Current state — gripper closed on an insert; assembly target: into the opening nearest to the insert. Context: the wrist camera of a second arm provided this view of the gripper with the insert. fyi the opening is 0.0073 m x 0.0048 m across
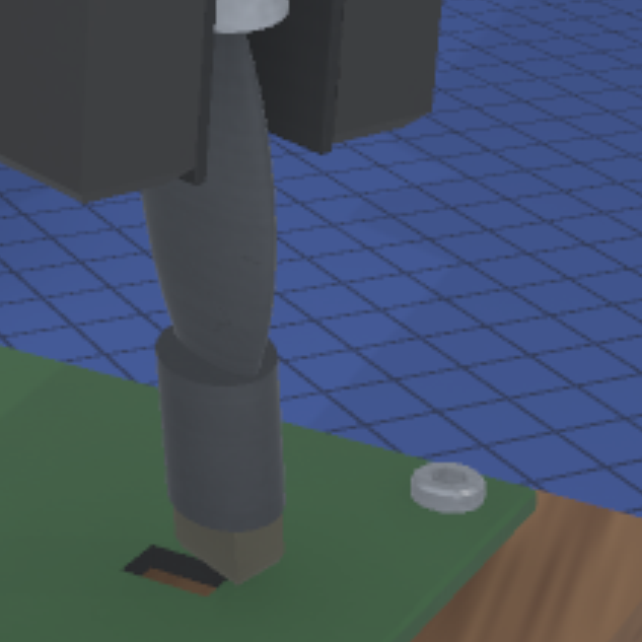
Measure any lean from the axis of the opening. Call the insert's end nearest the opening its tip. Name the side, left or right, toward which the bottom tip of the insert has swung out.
right
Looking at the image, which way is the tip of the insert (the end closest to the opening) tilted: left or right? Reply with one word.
right
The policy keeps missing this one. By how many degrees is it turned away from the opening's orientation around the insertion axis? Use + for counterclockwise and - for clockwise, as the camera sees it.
-21°
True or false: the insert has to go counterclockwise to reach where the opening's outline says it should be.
True.
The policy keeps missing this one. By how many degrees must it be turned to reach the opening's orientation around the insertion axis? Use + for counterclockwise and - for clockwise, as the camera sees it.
21°
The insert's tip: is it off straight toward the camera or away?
Away, by 10°.
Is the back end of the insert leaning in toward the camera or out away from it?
toward
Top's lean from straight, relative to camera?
10° toward the camera.
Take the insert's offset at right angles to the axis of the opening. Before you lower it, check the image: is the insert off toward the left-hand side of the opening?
No
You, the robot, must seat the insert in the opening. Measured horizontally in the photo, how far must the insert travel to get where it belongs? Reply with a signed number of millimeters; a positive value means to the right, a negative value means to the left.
-3.8 mm
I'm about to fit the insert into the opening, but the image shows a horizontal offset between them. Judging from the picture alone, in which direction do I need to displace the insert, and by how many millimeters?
Left, 3.8 mm.
